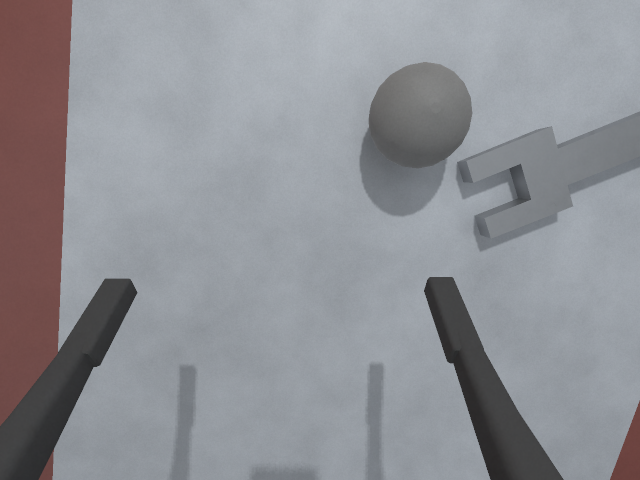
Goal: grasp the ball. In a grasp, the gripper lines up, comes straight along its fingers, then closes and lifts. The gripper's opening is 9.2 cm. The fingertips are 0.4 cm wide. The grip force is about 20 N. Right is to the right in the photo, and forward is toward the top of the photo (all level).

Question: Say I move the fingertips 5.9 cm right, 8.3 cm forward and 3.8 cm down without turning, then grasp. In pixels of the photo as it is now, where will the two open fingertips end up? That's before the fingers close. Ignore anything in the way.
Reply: (320, 46) and (555, 48)

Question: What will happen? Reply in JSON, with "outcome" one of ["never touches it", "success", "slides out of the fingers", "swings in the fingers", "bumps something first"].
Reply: {"outcome": "never touches it"}

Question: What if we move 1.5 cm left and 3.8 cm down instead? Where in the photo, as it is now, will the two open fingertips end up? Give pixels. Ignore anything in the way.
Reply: (145, 258) and (362, 258)

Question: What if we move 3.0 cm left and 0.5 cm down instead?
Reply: (48, 281) and (329, 280)

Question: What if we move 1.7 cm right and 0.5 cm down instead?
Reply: (194, 280) and (471, 278)
